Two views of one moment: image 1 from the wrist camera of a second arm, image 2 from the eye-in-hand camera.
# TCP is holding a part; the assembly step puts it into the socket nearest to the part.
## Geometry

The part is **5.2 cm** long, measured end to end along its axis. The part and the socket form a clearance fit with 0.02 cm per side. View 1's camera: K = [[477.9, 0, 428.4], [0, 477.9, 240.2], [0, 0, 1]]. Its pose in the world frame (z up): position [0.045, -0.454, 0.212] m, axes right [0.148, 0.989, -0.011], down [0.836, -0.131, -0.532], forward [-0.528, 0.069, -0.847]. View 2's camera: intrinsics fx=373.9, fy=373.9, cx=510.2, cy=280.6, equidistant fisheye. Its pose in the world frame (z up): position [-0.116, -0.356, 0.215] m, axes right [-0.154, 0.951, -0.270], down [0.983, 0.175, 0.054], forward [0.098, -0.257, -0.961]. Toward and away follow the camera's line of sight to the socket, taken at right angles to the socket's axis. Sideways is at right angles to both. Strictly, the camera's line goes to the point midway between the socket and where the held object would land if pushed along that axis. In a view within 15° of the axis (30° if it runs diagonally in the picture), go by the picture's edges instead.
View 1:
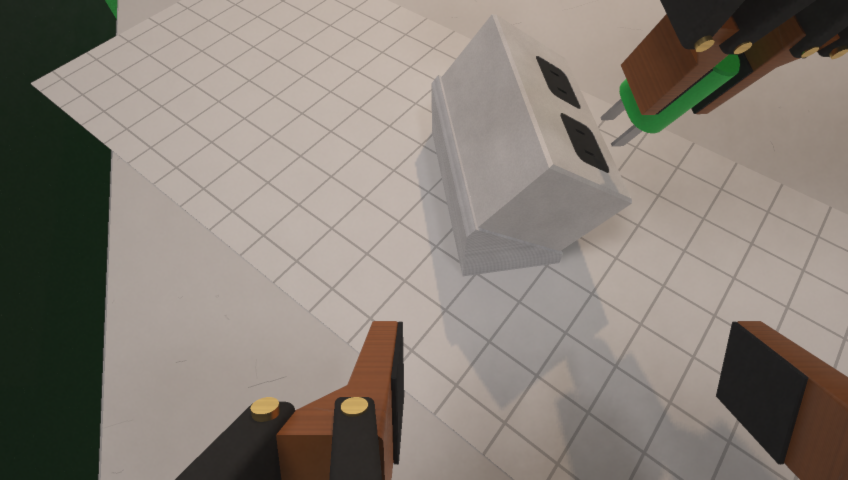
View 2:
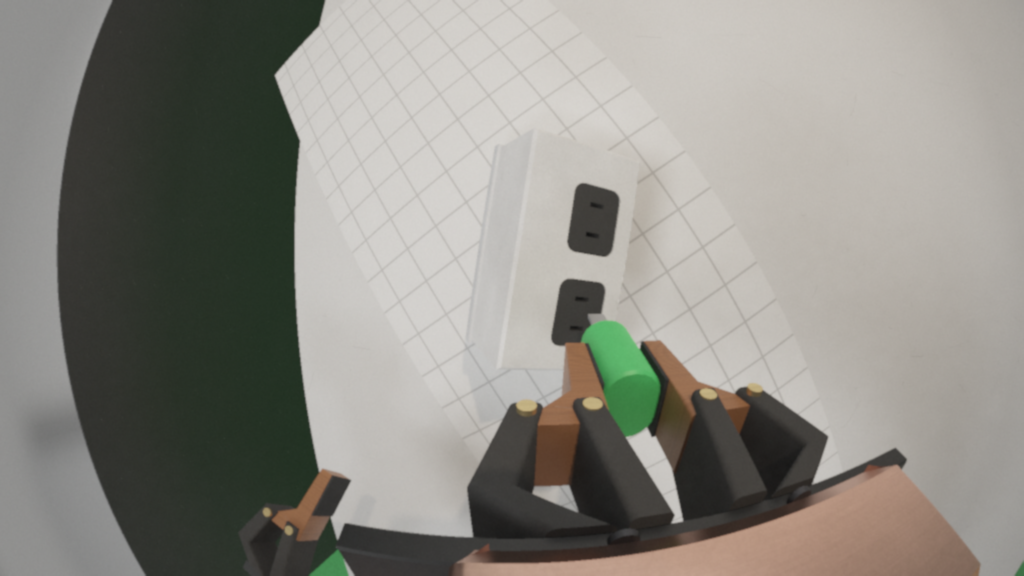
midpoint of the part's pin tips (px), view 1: (611, 132)
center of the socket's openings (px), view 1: (585, 142)
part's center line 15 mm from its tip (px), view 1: (636, 110)
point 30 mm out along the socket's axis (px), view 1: (643, 94)
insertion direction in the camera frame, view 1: [-0.57, 0.51, 0.65]
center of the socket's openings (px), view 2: (579, 314)
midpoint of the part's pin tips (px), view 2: (594, 329)
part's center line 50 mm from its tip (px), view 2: (628, 404)
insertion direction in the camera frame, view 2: [-0.34, -0.15, 0.93]
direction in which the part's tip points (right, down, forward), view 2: [0.00, -0.31, 0.95]
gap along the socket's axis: 12 mm
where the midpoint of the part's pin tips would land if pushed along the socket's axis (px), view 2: (579, 322)
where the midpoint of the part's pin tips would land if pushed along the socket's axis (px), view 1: (589, 149)
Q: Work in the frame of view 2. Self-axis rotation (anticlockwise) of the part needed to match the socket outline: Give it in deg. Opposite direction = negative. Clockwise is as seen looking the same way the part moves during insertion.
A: -11
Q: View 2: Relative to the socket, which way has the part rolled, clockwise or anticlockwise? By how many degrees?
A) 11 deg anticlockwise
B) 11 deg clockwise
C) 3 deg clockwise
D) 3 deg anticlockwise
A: A
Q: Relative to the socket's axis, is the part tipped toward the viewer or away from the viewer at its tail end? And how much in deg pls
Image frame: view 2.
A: toward, 13 deg
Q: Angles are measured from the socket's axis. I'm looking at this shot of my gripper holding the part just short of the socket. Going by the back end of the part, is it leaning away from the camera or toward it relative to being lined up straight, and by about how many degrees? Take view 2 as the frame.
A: Toward the camera, 13°
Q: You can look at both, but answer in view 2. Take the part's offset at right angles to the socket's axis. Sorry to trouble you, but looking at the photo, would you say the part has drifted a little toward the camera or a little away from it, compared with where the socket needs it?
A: away
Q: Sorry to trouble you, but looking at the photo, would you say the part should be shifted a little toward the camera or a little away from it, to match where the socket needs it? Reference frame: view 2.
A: toward
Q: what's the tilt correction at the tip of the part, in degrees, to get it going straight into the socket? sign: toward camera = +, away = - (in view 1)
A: +22°
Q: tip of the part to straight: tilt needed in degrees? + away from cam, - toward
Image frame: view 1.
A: -22°
